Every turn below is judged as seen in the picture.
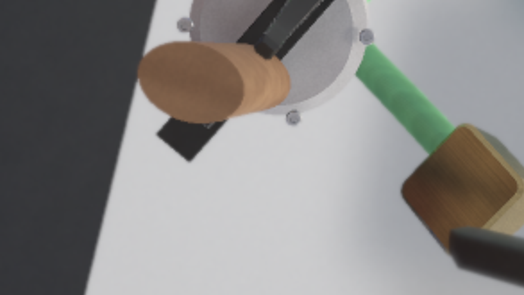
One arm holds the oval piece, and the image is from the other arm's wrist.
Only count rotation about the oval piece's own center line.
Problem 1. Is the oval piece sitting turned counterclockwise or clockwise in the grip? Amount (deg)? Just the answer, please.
27° counterclockwise
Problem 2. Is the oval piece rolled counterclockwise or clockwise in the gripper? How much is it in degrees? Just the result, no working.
27° counterclockwise
